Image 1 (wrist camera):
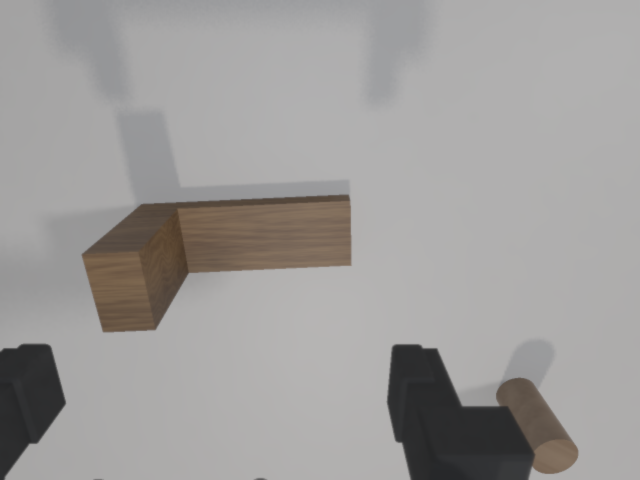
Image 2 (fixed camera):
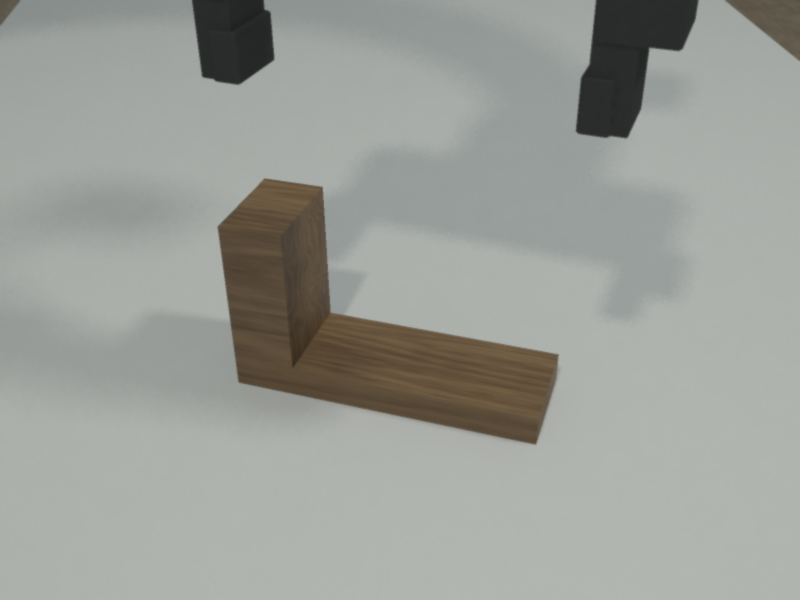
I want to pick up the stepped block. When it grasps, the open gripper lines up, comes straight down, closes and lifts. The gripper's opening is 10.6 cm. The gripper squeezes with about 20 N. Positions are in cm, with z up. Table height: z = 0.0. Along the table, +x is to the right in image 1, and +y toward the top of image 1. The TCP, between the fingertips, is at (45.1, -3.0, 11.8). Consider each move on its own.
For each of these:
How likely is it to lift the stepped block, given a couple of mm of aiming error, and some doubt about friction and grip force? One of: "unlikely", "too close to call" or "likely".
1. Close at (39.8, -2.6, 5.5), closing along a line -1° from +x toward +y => likely
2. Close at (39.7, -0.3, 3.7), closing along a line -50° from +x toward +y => unlikely
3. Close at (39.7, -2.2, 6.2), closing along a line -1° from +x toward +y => likely
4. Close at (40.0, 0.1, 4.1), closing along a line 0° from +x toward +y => too close to call
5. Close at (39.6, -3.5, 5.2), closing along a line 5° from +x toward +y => likely
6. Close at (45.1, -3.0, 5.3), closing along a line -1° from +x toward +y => unlikely
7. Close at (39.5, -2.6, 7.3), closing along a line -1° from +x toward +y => unlikely
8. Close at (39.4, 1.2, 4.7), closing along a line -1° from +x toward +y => unlikely
